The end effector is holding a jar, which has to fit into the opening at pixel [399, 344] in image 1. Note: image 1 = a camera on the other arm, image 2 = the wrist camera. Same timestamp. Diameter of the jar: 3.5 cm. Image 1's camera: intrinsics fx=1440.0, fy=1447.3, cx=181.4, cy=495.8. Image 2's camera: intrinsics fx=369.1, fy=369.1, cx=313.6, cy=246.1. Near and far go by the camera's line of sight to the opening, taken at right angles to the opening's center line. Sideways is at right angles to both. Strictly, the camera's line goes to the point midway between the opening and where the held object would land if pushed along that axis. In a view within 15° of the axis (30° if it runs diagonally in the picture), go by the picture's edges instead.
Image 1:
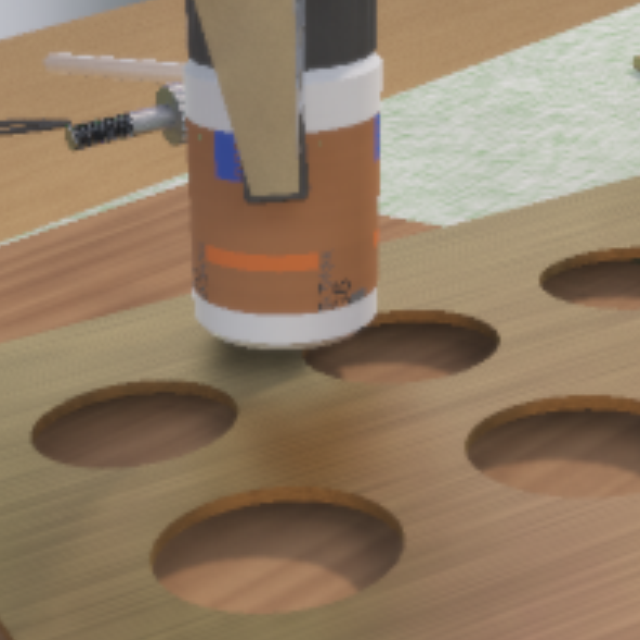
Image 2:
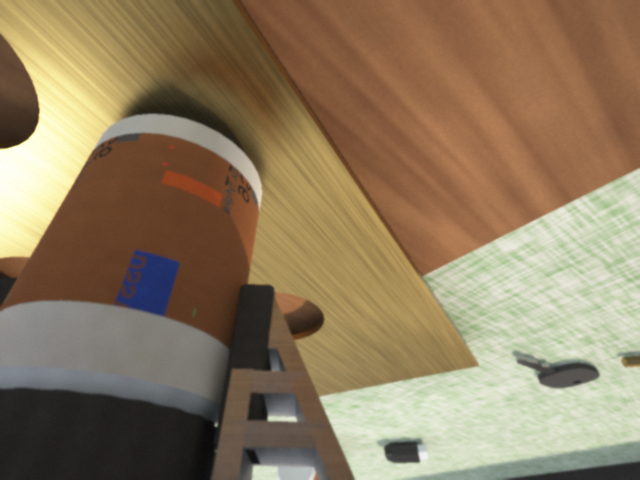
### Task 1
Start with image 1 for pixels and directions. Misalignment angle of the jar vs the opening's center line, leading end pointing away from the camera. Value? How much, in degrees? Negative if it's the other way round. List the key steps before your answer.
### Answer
Leading end at x=285, y=318
20 mm back along its center line: x=284, y=217
If it were straight, that would be at x=276, y=217
The difference has a component of 0.8 px nearer to the camera
At about 1.55 px/mm, that's 0.8 / 1.55 = 0.5 mm
Its rear end leans asin(0.5 / 20) = 1° that way, so its leading end points further from the camera
Answer: 1

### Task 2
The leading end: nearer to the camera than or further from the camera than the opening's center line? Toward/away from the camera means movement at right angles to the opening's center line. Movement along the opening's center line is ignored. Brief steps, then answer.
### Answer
Image 1: leading end at x=285, y=318, opening at x=399, y=344
Image 2: leading end at x=184, y=177, opening at x=159, y=235
Let g be the gap along the axis, d the offset away from image 1's camera, and s the offset to the right in image 1
s ≈ -20.9 mm
In image 1 it looks 6.5 mm out along the axis: 0.93 g + 0.37 d + 0.02 s = 6.5
In image 2 it looks 0.5 mm across the axis (right is positive): 0.84 d + 0.55 s = 0.5
Solving: g = 1.8 mm, d = 14.3 mm
Answer: Further

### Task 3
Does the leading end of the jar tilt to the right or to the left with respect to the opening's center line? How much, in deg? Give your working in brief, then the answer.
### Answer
Leading end at x=285, y=318
20 mm back along its center line: x=284, y=217
If it were straight, that would be at x=276, y=217
The difference has a component of 7.9 px to the right
At about 5.37 px/mm, that's 7.9 / 5.37 = 1.5 mm
Its rear end leans asin(1.5 / 20) = 4° that way, so its leading end points to the left
Answer: Left, 4°
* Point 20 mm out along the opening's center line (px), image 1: x=394, y=238
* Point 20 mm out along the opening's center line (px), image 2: x=136, y=298
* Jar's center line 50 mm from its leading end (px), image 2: x=102, y=418
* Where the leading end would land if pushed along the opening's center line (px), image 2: x=186, y=172
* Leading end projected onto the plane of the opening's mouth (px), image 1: x=286, y=326

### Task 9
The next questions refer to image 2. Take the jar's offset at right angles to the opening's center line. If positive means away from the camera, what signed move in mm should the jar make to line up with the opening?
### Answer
+25.3 mm

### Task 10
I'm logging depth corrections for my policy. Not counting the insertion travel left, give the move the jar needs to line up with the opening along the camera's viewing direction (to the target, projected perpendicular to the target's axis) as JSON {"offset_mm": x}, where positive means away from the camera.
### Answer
{"offset_mm": 25.3}
